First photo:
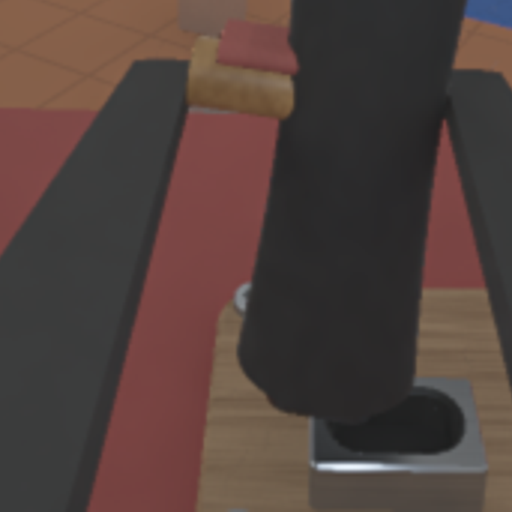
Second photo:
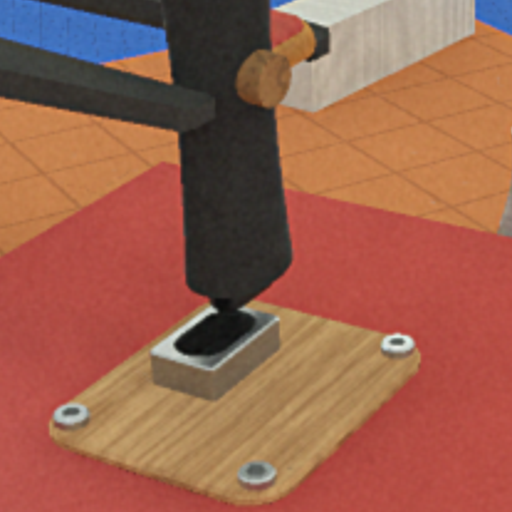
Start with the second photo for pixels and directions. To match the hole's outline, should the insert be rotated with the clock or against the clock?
against

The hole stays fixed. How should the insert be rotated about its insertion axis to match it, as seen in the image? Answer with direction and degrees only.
counterclockwise 5 degrees

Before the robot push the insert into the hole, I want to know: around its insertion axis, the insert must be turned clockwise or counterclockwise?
Counterclockwise

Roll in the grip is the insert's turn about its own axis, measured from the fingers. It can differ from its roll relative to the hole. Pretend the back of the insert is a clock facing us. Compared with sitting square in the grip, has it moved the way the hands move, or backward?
It has moved the way the hands move, 4°.

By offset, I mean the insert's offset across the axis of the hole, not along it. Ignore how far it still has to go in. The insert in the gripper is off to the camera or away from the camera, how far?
Away from the camera, 8.5 mm.

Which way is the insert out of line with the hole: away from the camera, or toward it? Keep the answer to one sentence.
It is out of line away from the camera.

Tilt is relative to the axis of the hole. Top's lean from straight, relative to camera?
5° toward the camera.

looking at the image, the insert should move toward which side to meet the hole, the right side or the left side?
the left side
